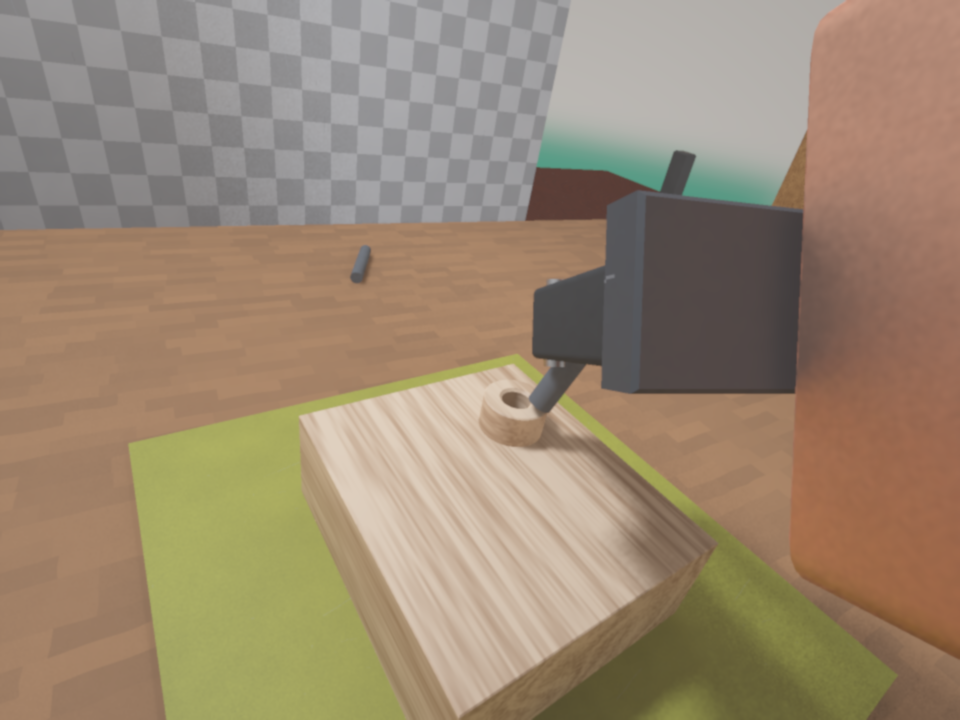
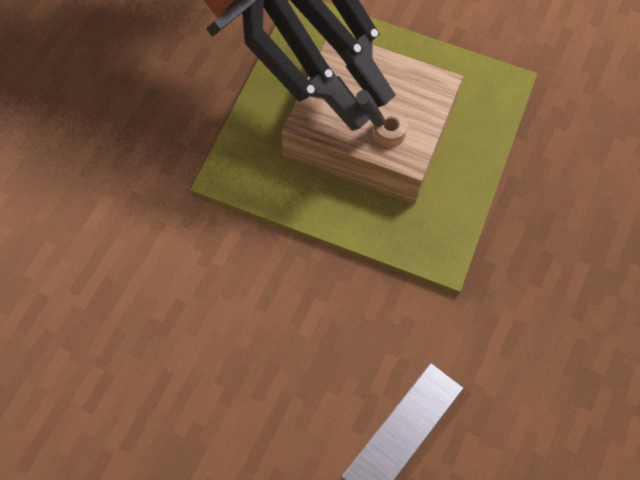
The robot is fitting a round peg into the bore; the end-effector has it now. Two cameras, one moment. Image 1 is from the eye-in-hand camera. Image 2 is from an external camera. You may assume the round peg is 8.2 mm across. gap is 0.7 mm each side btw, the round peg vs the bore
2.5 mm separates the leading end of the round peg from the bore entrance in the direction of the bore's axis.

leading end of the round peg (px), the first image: (539, 404)
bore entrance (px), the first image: (516, 398)
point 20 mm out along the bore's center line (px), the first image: (529, 345)
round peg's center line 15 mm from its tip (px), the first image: (566, 367)
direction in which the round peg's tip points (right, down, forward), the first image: [-0.50, 0.77, 0.40]
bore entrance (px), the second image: (391, 123)
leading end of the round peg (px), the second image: (378, 120)
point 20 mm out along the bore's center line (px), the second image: (394, 106)
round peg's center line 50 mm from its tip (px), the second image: (363, 97)
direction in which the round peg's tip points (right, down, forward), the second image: [0.24, 0.13, 0.96]
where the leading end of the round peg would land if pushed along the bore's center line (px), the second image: (378, 122)
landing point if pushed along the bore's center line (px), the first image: (537, 410)

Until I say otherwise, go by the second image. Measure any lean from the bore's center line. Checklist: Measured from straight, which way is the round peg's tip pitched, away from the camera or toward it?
The tip is pitched 18.5° away from the camera.

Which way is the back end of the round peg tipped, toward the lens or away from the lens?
Toward the lens

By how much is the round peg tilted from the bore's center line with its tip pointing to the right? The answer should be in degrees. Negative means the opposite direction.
+11.9

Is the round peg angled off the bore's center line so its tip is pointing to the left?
no
